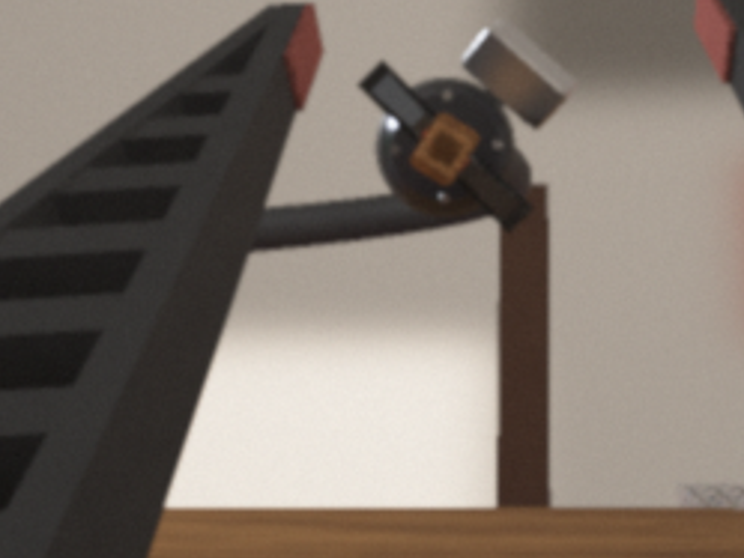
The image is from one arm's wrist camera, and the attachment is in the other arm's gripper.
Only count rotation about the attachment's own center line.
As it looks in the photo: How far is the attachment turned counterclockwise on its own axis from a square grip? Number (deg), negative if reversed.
12
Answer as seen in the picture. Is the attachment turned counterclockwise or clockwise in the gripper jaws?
counterclockwise
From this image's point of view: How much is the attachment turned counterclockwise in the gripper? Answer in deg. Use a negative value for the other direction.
12
